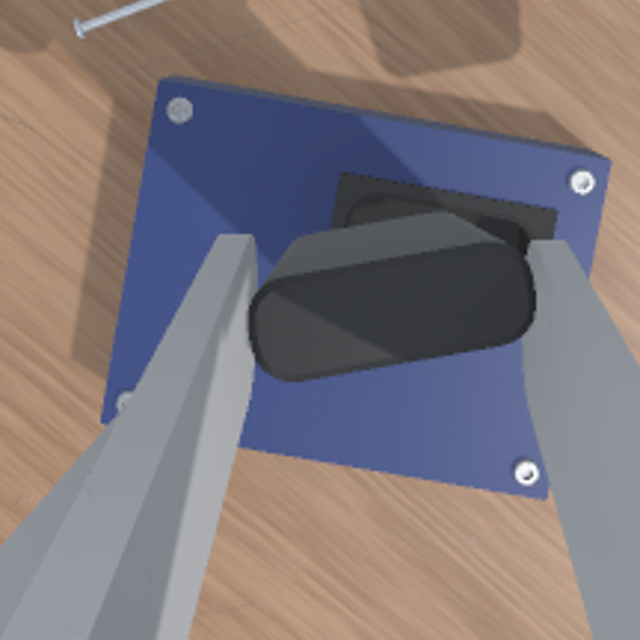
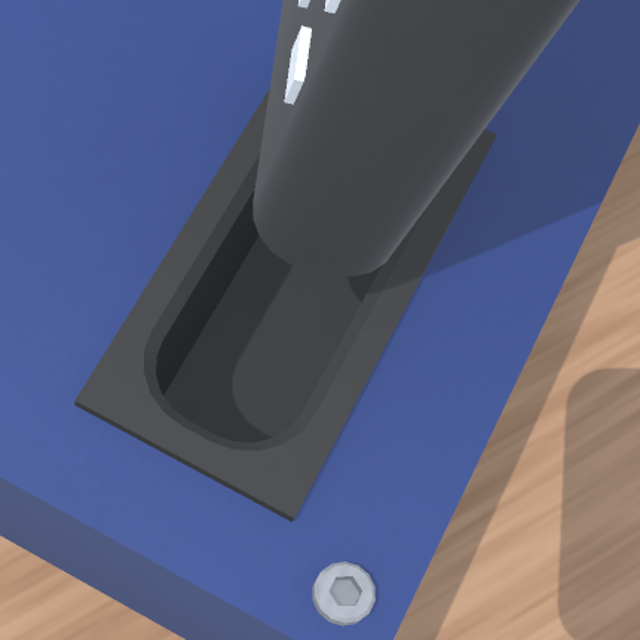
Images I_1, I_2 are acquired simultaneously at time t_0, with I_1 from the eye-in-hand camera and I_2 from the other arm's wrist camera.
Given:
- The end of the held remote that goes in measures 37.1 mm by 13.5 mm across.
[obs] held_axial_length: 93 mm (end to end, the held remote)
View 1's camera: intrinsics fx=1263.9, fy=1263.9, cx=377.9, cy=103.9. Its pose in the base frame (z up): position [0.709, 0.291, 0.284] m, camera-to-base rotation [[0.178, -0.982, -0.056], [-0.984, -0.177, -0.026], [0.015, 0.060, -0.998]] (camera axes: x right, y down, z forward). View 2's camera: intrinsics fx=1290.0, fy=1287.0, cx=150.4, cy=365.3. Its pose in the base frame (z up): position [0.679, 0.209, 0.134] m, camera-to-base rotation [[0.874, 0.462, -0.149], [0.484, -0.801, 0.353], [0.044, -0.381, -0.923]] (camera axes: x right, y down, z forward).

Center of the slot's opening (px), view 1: (440, 244)
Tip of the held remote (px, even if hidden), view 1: (377, 256)
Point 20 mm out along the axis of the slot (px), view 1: (446, 262)
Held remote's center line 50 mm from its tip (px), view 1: (384, 279)
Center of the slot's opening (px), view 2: (296, 260)
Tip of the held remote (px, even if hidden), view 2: (338, 100)
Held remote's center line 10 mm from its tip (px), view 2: (370, 38)
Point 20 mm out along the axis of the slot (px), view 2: (333, 148)
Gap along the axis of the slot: 8.1 mm
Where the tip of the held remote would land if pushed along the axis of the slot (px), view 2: (324, 147)
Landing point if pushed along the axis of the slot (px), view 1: (377, 249)
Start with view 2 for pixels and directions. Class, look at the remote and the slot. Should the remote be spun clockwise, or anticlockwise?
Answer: clockwise
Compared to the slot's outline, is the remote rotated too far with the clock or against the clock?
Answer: against
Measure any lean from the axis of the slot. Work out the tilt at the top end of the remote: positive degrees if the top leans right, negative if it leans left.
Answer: +6°
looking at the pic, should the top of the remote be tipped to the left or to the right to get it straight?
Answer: left
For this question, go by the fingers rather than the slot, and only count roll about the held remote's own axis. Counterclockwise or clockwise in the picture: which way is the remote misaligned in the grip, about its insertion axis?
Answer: counterclockwise
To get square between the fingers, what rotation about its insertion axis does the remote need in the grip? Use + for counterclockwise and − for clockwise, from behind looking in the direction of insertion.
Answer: -11°
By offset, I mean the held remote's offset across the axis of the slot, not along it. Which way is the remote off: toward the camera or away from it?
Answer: Away from the camera, 13.1 mm.
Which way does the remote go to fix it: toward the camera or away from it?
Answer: Toward the camera, 13.1 mm.
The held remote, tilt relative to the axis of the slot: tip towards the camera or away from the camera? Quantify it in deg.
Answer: 0 degrees
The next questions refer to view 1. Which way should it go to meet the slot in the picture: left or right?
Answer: Right
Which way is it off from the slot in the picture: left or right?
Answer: Left
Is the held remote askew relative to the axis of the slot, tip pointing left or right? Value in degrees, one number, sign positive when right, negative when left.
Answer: 0
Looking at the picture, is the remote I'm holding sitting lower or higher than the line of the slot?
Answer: lower
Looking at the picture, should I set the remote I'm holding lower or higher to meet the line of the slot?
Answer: higher
